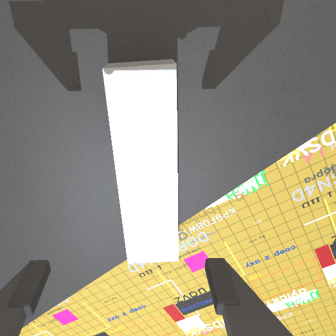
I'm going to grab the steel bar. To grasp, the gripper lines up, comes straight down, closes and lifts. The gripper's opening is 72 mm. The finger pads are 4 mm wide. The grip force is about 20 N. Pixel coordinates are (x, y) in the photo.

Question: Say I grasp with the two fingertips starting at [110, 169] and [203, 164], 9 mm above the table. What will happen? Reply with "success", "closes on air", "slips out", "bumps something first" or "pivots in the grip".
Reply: success
